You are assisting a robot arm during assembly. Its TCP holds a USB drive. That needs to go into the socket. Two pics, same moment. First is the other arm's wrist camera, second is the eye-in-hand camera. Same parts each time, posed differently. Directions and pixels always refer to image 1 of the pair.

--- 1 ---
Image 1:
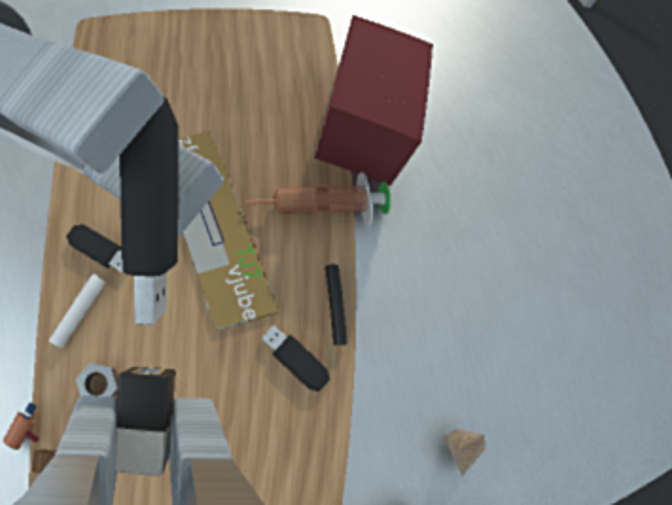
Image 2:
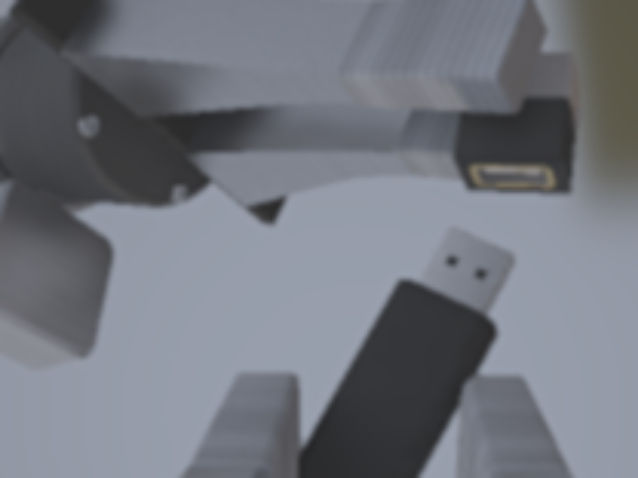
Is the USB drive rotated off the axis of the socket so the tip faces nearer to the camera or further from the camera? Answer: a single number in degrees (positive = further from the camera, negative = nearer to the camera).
19

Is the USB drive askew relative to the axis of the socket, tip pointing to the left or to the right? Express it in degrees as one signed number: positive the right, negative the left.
3

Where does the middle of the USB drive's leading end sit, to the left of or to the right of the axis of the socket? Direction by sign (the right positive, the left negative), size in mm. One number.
-0.2

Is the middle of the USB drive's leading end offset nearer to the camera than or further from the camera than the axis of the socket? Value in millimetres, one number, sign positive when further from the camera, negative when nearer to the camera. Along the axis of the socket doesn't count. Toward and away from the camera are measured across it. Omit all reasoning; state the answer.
-3.4
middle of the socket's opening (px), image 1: (149, 370)

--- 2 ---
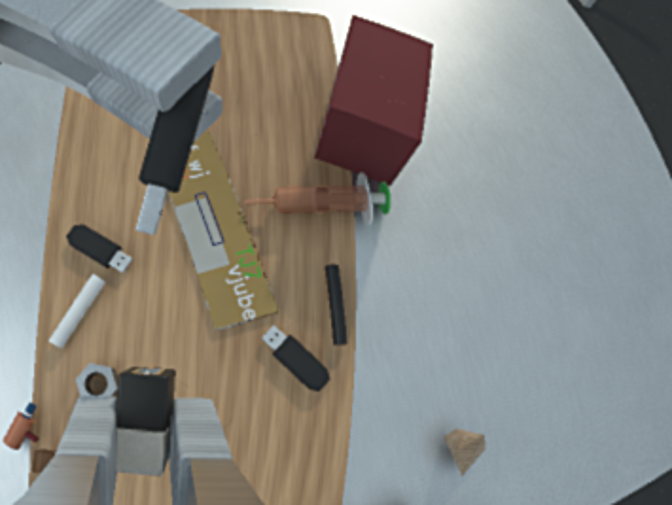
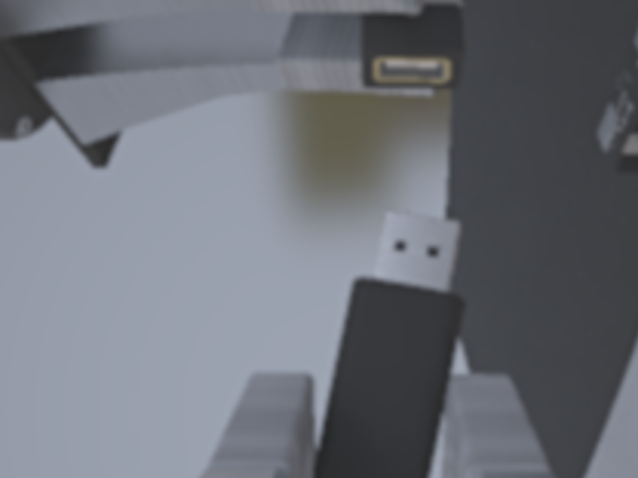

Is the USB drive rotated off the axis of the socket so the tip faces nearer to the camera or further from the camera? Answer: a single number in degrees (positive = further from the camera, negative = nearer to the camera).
14

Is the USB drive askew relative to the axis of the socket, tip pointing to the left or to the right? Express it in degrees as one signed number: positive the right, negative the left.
-13

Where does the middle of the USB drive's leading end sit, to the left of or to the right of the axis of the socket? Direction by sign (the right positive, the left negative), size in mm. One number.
-2.4

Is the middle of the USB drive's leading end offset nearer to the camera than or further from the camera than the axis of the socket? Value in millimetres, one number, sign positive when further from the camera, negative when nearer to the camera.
1.7
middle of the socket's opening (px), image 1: (149, 370)

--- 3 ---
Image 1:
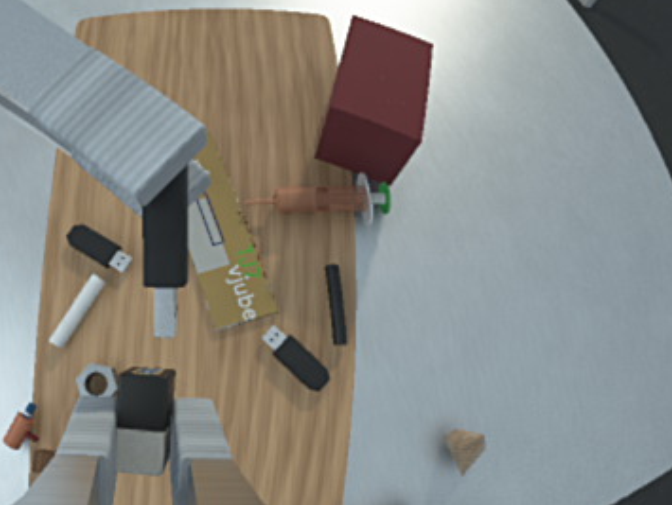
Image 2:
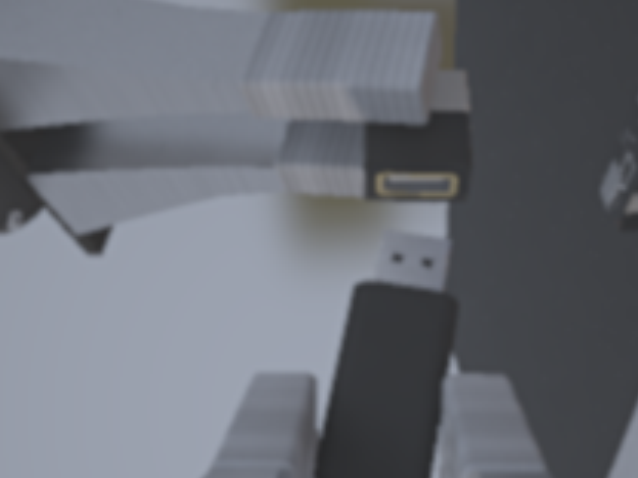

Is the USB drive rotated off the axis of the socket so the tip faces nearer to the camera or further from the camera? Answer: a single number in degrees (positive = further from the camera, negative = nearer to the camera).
9

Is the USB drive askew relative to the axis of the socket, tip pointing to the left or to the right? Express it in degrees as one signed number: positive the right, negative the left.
3

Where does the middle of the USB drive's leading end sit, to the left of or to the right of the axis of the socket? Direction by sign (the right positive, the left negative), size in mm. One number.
3.8

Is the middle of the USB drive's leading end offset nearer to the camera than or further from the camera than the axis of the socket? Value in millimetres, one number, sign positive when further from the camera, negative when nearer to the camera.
-0.5
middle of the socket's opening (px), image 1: (149, 370)

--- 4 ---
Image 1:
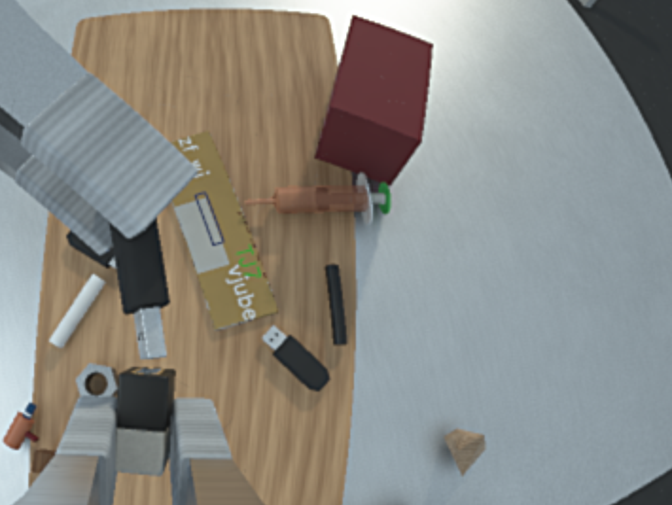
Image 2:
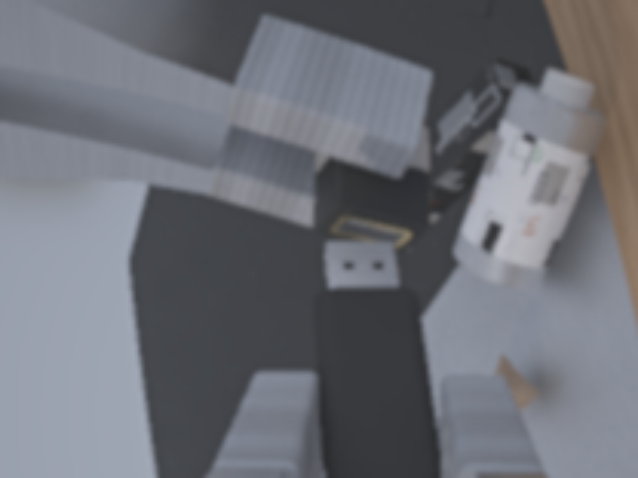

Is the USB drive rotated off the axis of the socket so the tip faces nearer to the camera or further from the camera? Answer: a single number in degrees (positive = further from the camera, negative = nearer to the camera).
-3

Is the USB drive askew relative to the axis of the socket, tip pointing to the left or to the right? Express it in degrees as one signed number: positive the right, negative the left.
11

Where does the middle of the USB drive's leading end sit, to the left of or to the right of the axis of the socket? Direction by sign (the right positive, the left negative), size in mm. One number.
0.8

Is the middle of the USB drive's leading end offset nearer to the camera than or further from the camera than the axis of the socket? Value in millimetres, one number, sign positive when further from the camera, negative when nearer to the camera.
-2.1
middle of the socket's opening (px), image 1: (149, 370)
